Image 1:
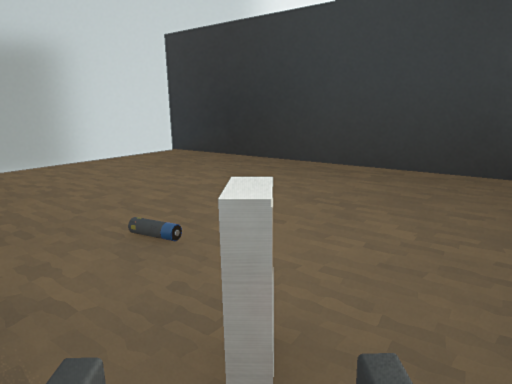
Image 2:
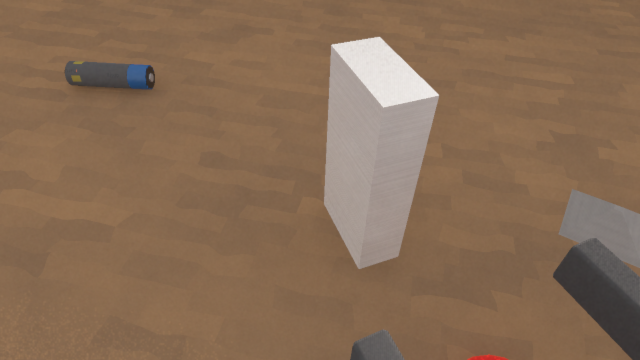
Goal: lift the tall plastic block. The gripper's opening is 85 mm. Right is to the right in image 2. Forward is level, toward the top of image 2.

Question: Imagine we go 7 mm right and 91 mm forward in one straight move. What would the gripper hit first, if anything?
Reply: The tall plastic block
